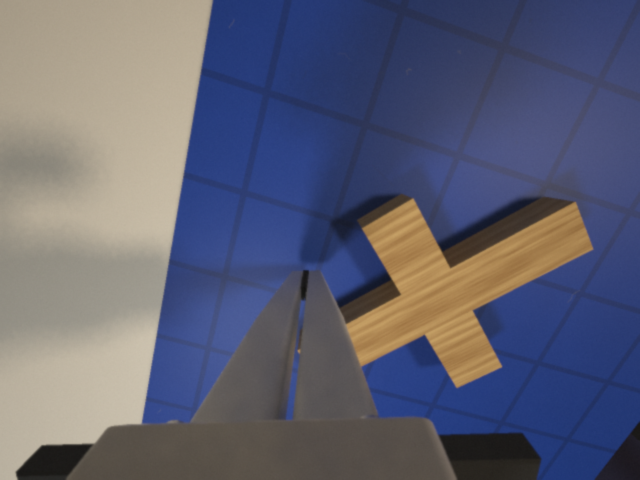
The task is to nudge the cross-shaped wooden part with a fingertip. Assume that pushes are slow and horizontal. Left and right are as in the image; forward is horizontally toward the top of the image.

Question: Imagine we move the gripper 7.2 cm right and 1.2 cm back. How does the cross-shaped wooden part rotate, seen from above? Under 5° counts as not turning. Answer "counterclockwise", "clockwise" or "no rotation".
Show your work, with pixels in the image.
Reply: The push goes from (306, 275) to (434, 295).
In the image, it goes mostly right.
The center of mass is at (430, 294).
The push's line passes through the center of mass.
Pushing right, through the center of mass, slides it with almost no turn.
Answer: no rotation

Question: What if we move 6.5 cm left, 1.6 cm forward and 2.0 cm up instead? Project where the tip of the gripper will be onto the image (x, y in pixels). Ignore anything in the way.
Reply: (164, 260)

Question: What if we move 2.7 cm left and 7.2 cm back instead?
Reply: (264, 383)

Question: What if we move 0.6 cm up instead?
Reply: (305, 280)
